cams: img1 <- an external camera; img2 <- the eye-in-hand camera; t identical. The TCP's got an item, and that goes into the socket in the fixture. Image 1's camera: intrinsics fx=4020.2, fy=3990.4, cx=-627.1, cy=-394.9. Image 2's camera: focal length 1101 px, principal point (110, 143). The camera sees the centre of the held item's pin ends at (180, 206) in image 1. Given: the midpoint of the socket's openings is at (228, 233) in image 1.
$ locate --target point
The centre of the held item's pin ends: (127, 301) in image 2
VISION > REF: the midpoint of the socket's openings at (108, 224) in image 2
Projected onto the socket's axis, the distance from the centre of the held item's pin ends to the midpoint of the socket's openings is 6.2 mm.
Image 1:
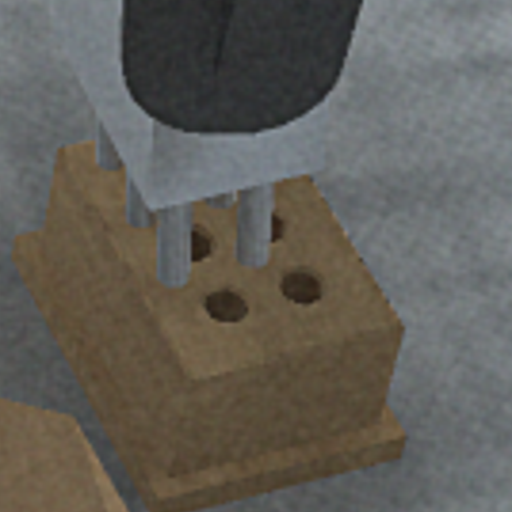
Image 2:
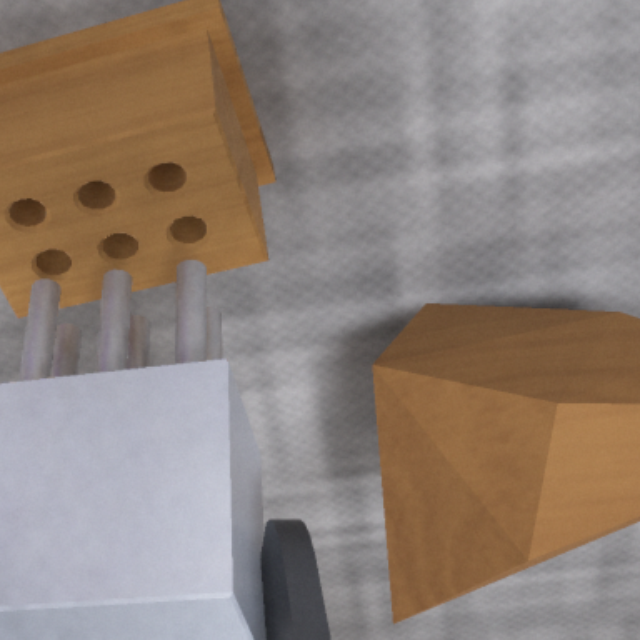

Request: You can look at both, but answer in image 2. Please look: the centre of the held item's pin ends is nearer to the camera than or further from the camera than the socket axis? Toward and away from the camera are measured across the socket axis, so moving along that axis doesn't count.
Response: Further
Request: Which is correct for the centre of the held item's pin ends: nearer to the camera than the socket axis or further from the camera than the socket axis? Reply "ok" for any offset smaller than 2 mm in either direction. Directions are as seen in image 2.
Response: Further
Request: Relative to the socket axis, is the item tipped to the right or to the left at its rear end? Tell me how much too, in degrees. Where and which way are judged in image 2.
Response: 3° left
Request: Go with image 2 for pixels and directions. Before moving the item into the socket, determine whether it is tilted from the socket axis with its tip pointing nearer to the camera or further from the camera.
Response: Nearer
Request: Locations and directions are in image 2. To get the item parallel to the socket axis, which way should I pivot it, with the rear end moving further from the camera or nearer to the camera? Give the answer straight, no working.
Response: Nearer
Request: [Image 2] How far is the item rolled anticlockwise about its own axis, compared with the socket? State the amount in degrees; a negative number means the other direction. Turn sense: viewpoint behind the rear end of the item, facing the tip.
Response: -4
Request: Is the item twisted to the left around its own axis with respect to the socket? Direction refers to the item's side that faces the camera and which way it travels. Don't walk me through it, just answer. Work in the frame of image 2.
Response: No
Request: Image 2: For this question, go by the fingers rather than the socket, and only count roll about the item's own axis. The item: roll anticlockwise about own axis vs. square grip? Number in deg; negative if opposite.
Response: 15
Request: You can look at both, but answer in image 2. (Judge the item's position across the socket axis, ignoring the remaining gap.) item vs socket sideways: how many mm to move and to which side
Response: 2 mm, left
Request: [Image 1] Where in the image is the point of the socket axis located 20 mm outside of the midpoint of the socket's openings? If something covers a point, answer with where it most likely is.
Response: (257, 97)
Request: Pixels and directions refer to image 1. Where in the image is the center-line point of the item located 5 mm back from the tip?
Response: (182, 171)
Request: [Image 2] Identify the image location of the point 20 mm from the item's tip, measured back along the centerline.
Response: (117, 468)
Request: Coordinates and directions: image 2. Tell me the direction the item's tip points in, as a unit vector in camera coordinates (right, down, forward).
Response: [0.06, -0.69, 0.72]
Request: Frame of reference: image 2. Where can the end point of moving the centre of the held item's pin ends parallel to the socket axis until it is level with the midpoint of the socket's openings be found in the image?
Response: (127, 261)
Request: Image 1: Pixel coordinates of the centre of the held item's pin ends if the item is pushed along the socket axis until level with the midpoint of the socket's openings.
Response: (172, 248)
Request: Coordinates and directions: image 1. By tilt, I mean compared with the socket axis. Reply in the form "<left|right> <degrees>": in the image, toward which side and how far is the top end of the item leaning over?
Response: left 6
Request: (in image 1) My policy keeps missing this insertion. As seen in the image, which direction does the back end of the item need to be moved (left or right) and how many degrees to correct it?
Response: Right, 6 degrees
